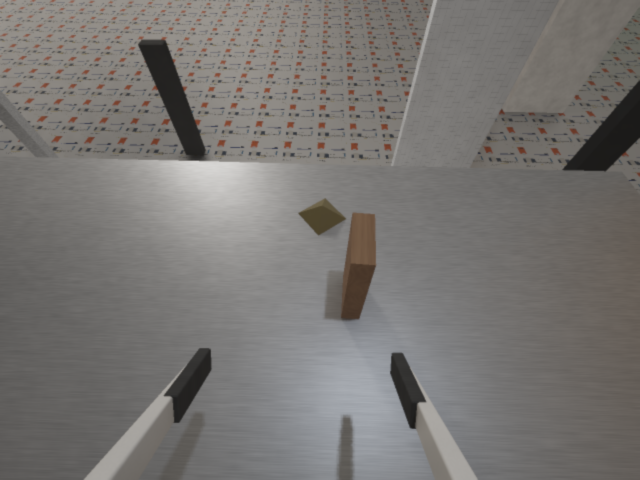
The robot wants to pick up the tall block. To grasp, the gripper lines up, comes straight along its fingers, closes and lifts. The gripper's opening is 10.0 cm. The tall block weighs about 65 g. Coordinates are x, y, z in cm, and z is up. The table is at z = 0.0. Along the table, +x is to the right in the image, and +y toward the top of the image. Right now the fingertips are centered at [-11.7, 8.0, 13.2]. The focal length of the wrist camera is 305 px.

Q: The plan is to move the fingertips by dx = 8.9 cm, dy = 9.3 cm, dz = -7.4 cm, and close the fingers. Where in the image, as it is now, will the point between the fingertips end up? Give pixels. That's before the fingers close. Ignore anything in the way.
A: [403, 277]

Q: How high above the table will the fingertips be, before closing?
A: 5.8 cm

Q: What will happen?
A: A finger hits the tall block on the way in.

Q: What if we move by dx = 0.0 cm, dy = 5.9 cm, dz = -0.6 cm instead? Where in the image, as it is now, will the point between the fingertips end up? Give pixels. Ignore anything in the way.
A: [304, 273]

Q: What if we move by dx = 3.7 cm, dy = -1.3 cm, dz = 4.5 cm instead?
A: [384, 366]

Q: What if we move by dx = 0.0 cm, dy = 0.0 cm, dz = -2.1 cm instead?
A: [302, 369]

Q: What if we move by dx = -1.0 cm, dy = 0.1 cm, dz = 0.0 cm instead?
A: [283, 359]

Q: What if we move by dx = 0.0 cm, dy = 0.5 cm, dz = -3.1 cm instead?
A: [303, 364]

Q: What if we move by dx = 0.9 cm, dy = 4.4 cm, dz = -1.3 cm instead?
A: [317, 298]

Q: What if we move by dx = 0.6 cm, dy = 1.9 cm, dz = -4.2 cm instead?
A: [313, 347]

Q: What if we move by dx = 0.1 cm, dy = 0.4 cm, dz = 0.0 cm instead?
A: [302, 353]
